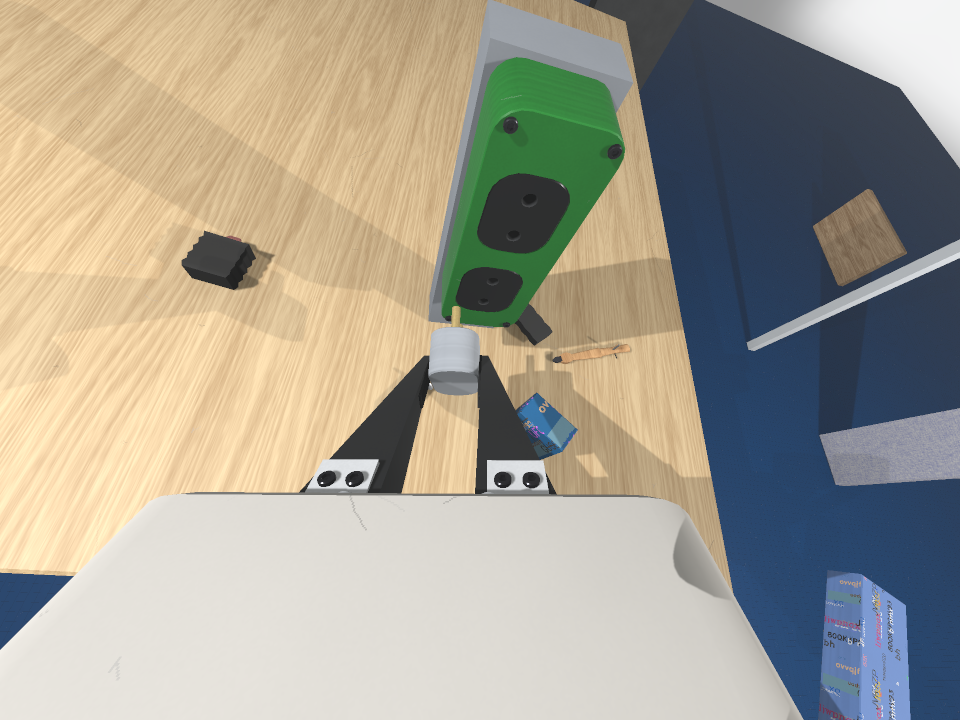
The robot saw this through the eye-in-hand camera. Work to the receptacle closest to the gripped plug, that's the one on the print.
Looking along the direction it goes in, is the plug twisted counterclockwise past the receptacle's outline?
Yes.
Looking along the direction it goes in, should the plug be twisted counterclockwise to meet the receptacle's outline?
No.
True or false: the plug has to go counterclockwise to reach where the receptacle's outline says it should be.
False.
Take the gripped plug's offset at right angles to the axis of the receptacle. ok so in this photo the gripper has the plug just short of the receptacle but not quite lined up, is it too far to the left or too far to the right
too far to the left
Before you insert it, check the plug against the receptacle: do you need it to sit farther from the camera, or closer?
Closer
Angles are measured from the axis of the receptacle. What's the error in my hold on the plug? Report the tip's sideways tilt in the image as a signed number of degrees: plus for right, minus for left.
2°
